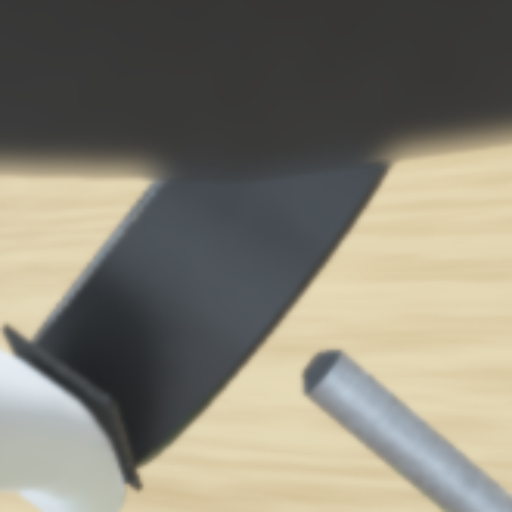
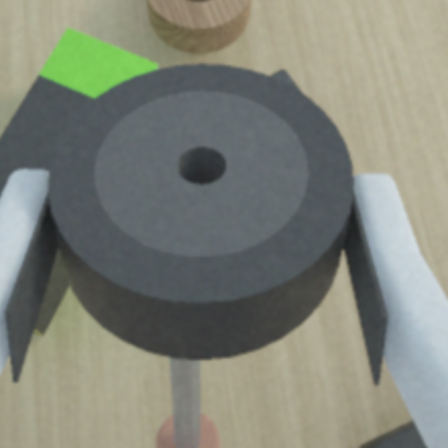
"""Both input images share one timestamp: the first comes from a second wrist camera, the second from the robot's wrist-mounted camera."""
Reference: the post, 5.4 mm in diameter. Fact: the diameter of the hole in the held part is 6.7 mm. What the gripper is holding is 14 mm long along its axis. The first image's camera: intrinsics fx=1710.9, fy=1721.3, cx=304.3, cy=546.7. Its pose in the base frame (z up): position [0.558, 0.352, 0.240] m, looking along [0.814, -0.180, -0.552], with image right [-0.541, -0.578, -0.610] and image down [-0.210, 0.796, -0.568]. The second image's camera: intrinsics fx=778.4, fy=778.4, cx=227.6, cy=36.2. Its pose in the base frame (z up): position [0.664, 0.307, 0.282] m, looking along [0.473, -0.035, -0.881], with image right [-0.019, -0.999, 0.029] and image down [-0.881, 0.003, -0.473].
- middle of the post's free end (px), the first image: [312, 363]
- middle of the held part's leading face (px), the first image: [265, 299]
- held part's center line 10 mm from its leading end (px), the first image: [181, 229]
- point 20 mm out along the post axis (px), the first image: [140, 218]
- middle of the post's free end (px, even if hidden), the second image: [181, 279]
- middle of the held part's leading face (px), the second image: [202, 229]
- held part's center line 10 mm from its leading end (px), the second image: [202, 185]
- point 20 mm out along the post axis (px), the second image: [179, 198]
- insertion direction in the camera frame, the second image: [-0.02, 0.74, 0.68]
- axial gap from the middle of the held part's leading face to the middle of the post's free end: 6.2 mm
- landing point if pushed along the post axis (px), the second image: [202, 252]
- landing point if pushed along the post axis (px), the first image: [315, 342]

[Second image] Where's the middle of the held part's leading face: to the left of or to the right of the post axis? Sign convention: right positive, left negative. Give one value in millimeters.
+3.2

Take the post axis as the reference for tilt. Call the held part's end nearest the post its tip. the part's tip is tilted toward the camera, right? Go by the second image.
yes

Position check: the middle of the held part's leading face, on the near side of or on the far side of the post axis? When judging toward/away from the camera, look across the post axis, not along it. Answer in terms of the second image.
far side

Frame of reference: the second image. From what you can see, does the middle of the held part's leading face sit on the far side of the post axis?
yes
